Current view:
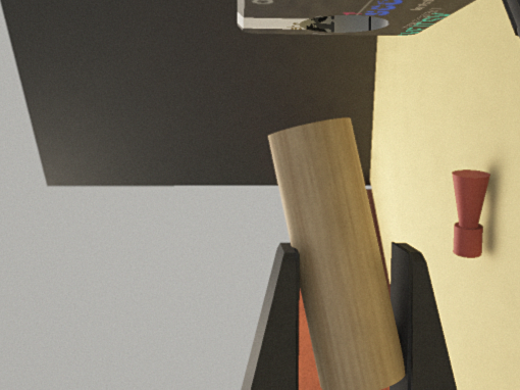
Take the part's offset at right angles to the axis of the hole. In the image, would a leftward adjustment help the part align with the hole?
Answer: No
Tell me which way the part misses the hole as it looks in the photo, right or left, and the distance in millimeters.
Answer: Left, 6 millimeters
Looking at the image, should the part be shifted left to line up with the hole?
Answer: No
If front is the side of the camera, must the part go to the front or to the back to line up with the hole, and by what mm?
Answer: To the front, 3 mm.
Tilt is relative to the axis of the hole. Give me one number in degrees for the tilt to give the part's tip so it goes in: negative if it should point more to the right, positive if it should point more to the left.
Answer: -13°
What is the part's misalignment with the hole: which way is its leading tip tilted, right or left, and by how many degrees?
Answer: Left, 13 degrees
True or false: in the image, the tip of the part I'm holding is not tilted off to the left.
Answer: False
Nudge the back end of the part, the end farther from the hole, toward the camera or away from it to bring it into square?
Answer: Away from it
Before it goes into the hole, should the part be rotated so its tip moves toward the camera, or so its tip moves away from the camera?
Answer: It should be rotated so its tip moves toward the camera.
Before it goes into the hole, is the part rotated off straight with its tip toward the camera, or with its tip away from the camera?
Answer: It's rotated with its tip away from the camera.
